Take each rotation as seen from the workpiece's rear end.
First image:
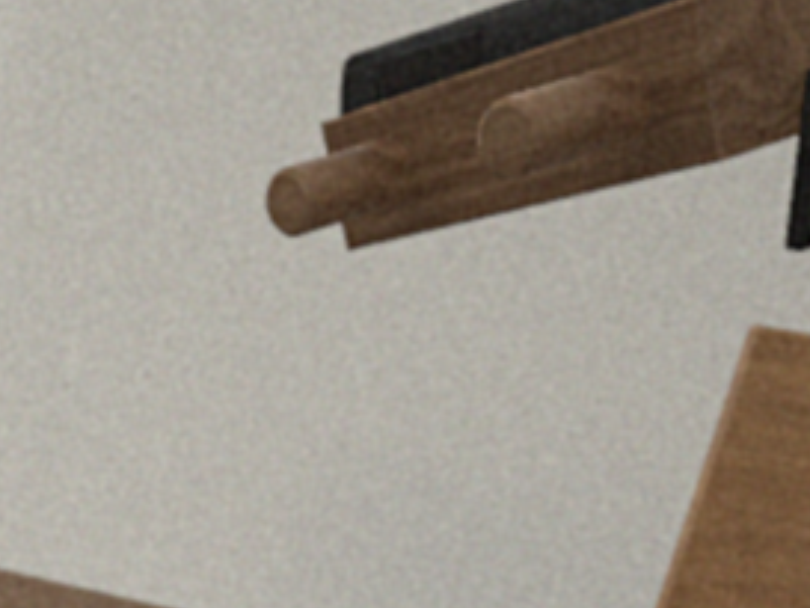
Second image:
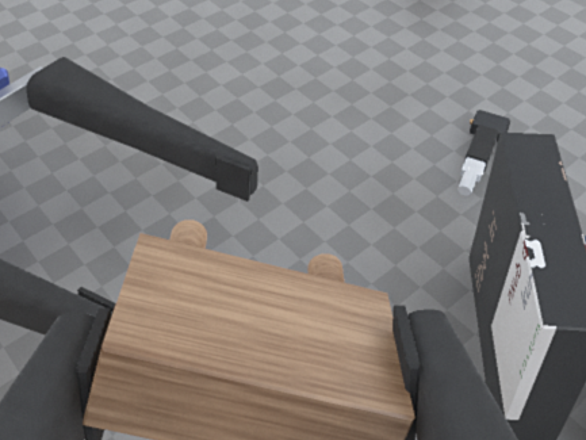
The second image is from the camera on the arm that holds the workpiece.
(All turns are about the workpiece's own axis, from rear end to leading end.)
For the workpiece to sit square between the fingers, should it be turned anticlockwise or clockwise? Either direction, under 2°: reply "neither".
Anticlockwise
